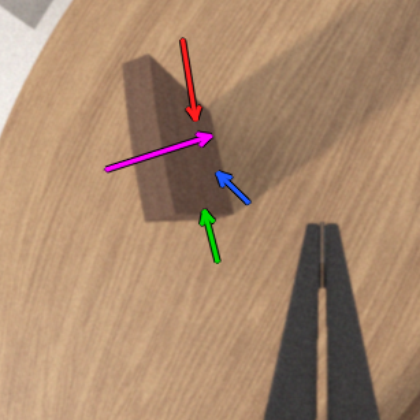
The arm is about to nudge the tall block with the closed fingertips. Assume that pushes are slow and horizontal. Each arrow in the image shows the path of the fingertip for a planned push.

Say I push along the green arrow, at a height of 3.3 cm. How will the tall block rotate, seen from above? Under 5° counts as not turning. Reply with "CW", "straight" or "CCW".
straight

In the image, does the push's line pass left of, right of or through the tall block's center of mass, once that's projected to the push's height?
Through it

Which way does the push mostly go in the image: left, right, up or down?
up

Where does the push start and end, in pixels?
From [217, 261] to [204, 211]
